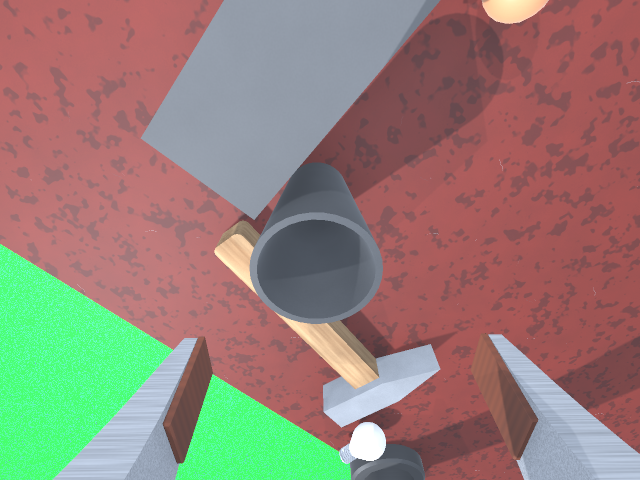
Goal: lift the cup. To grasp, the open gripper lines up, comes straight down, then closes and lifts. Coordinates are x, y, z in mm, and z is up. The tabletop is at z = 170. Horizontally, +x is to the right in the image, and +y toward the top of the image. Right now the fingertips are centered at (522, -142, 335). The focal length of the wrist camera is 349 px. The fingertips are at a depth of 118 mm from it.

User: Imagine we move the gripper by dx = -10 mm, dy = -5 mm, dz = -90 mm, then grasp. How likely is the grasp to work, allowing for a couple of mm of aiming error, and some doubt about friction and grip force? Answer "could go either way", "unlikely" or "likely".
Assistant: likely

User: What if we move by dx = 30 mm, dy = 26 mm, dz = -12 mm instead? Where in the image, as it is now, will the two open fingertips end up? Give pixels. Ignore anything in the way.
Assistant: (298, 270) and (567, 267)
